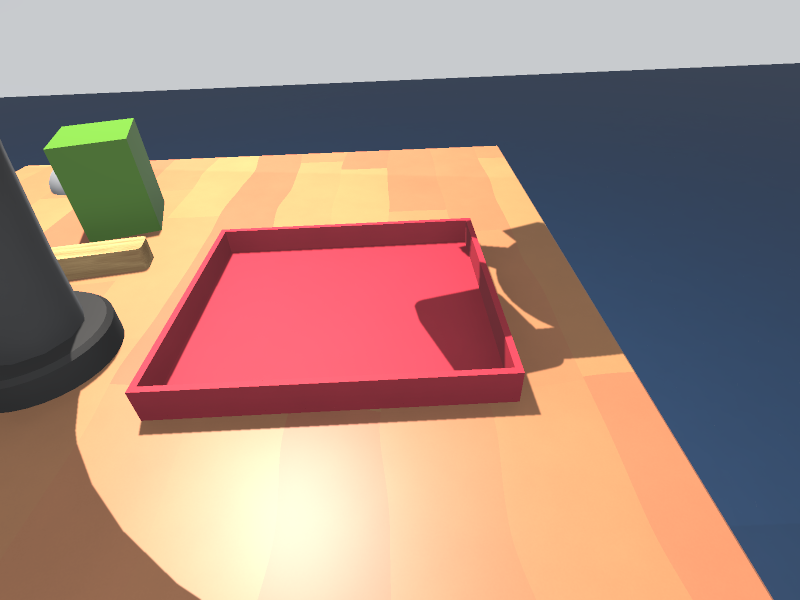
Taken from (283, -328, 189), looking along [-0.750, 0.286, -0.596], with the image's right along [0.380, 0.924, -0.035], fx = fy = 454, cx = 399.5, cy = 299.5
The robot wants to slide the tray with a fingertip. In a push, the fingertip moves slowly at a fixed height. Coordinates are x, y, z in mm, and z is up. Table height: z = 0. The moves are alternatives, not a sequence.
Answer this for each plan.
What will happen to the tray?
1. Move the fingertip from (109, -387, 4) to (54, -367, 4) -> It slides, and turns clockwise by about 15° (seen from above).
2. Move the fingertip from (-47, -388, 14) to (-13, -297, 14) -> It slides, and turns clockwise by about 15° (seen from above).
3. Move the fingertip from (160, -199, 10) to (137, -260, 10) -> It slides, and turns clockwise by about 15° (seen from above).
